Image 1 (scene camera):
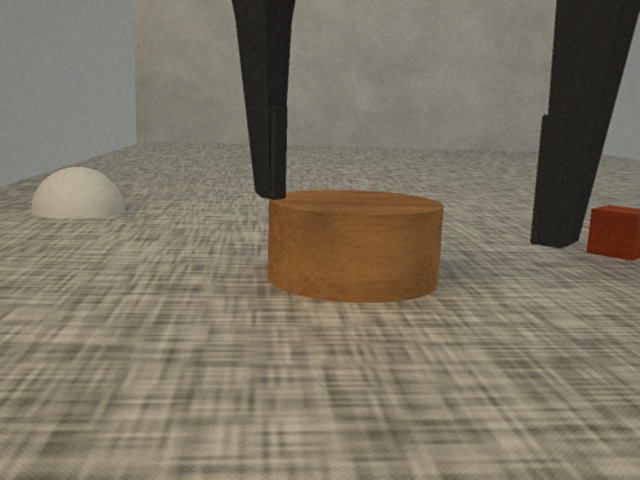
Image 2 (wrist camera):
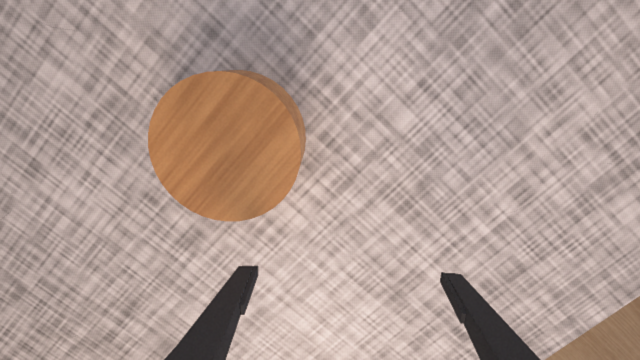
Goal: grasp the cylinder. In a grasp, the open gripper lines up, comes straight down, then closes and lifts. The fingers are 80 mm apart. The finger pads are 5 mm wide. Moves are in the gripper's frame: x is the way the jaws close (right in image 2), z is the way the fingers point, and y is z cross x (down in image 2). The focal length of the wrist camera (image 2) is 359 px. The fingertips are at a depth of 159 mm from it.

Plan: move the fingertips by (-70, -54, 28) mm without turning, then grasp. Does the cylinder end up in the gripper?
No

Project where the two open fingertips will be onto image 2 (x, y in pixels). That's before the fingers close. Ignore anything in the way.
(120, 132) and (287, 137)

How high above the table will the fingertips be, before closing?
8 mm
